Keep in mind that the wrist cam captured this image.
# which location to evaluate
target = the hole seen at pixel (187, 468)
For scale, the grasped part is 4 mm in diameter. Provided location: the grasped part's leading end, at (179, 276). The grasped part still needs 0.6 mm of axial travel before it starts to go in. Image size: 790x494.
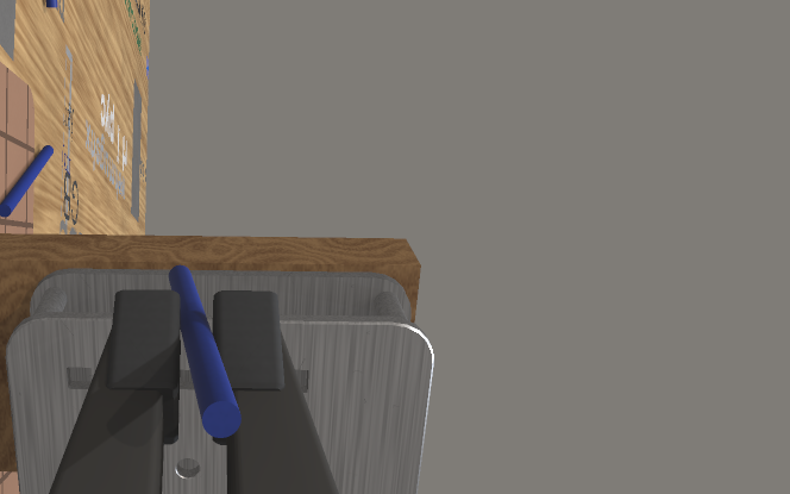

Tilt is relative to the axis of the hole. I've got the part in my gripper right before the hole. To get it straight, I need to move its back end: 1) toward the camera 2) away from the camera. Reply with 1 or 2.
2
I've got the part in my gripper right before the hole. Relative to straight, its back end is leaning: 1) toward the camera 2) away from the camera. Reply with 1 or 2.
1
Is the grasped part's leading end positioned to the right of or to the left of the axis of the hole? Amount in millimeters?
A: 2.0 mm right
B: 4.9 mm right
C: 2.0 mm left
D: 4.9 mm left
D
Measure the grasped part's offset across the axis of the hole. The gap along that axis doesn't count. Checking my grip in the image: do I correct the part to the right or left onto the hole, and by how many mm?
Right, 4.9 mm
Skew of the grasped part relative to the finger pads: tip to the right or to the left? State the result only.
Left
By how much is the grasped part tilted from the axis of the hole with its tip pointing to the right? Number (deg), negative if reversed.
-6
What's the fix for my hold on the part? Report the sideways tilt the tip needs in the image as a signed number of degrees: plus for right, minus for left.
6°
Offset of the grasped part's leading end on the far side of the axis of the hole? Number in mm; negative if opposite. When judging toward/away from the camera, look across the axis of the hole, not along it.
-41.3
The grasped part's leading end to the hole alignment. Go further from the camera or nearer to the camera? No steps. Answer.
Further
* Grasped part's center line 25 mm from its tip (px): (191, 316)
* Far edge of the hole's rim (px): (186, 478)
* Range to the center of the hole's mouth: 16.4 cm
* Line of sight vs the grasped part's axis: 14 degrees
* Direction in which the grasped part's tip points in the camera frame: [-0.12, -0.21, 0.97]
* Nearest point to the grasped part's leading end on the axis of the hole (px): (187, 470)
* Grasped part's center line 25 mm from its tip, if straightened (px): (170, 344)
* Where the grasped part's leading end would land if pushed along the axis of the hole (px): (180, 274)
